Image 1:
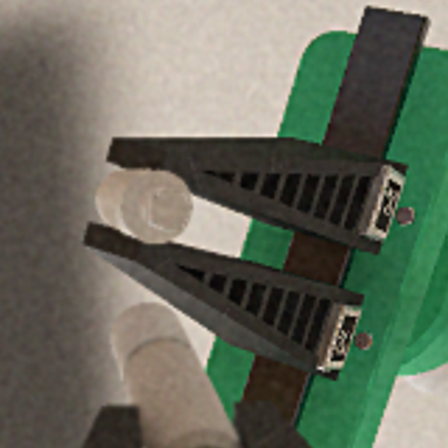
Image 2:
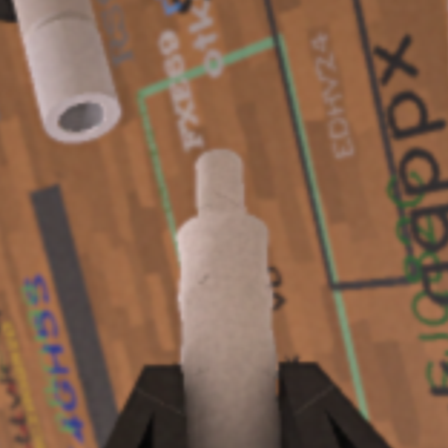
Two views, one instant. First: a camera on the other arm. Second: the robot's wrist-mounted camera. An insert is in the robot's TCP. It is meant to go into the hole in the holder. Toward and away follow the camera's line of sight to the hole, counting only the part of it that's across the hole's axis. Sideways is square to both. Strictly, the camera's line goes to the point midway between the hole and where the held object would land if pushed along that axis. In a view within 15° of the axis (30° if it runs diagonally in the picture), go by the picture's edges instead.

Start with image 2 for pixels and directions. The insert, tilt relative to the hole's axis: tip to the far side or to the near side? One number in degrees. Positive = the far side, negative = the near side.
6

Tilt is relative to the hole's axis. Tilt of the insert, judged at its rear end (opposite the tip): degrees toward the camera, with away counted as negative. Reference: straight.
6°
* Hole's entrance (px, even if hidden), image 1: (146, 336)
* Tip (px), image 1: (170, 210)
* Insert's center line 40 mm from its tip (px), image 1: (129, 201)
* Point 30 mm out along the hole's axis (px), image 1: (118, 264)
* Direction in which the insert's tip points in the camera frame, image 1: [0.13, 0.21, -0.97]
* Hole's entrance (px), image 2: (82, 118)
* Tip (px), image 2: (218, 162)
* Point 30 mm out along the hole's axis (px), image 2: (137, 327)
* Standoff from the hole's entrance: 11 mm
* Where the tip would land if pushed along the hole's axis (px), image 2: (197, 93)
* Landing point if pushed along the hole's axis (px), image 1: (184, 233)

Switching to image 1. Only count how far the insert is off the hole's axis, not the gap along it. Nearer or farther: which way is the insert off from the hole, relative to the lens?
Nearer

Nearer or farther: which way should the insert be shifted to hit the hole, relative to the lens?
Farther
